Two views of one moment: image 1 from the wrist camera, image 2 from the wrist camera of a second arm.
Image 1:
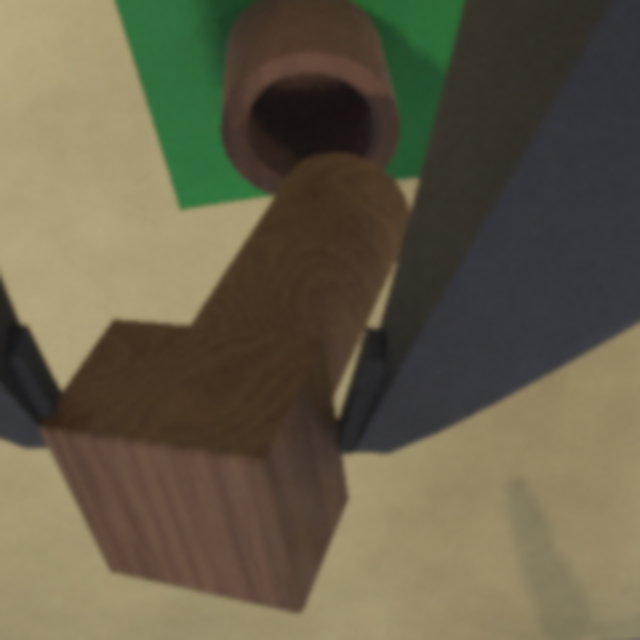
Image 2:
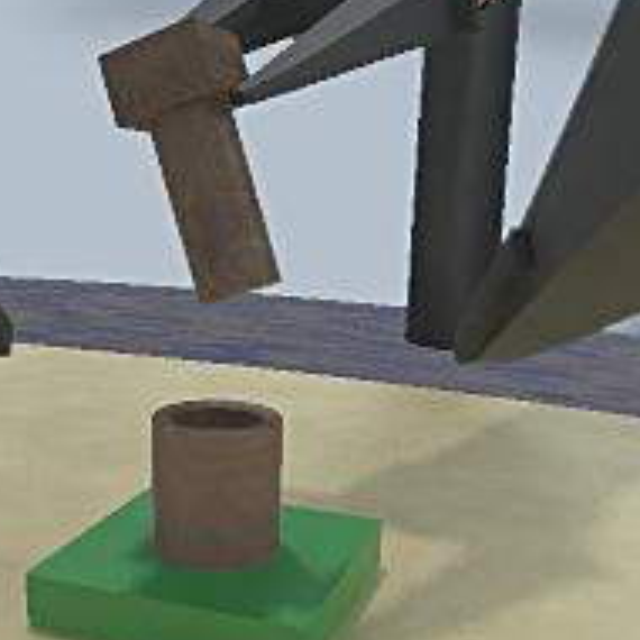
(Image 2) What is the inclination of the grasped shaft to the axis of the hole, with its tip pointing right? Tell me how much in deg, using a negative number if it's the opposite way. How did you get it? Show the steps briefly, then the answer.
Tip at (241, 293)
50 mm back along its center line: (194, 132)
If it were straight, that would be at (245, 121)
The difference has a component of 51.4 px left
At about 3.48 px/mm, that's 51.4 / 3.48 = 14.8 mm
Its rear end leans asin(14.8 / 50) = 17° that way, so its tip points right
Answer: +17

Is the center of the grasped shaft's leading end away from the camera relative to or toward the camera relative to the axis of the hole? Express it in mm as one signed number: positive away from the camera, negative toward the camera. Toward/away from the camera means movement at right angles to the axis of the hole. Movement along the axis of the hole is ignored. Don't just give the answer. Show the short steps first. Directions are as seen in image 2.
Image 2: tip at (241, 293), hole at (217, 415)
Image 1: tip at (345, 209), hole at (310, 131)
Let g be the gap along the axis, d the offset away from image 2's camera, and s the offset to the right in image 2
s ≈ 6.3 mm
In image 2 it looks 35.7 mm out along the axis: 0.96 g + 0.26 d = 35.7
In image 1 it looks 15.4 mm out along the axis: 0.49 g - 0.78 d - 0.39 s = 15.4
Solving: g = 37.1 mm, d = 0.4 mm
Answer: +0.4

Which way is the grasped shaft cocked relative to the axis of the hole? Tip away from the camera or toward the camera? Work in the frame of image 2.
toward

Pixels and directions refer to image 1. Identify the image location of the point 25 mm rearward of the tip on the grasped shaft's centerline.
(303, 286)

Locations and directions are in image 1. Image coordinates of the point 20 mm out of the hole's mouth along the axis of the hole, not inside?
(314, 178)

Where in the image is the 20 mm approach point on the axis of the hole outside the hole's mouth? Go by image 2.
(218, 350)

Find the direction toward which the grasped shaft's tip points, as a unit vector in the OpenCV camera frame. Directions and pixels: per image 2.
[0.27, 0.95, 0.17]

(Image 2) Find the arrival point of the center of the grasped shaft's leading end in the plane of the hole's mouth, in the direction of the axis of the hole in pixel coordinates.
(238, 415)

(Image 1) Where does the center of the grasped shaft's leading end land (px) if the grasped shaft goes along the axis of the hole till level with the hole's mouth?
(334, 117)

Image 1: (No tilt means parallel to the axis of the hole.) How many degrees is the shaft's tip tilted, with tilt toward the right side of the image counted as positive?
20°

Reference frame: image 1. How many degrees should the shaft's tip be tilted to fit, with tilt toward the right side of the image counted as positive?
-20°
